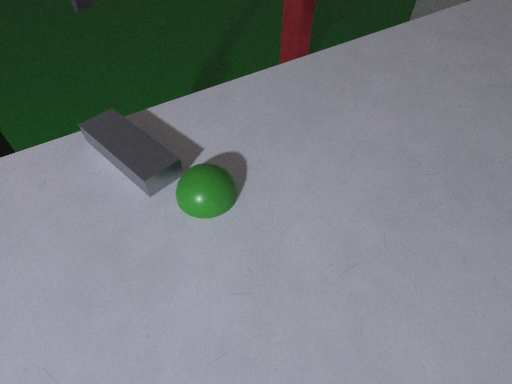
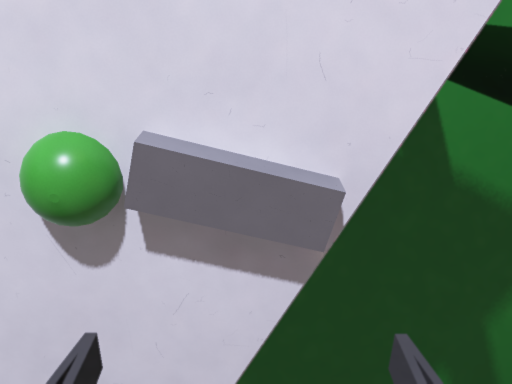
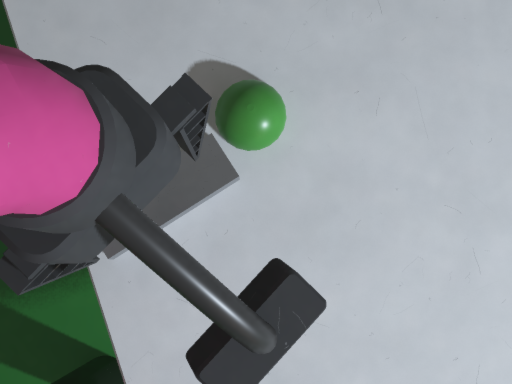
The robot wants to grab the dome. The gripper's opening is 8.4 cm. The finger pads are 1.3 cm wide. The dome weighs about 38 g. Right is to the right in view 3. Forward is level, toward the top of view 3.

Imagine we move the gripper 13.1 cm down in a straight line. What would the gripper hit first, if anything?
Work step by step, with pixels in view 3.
Path of the gripper's tip: (140, 202) to (167, 217)
Height above the table: 16.6 cm to 3.5 cm
Nothing is in the way.
Answer: Nothing
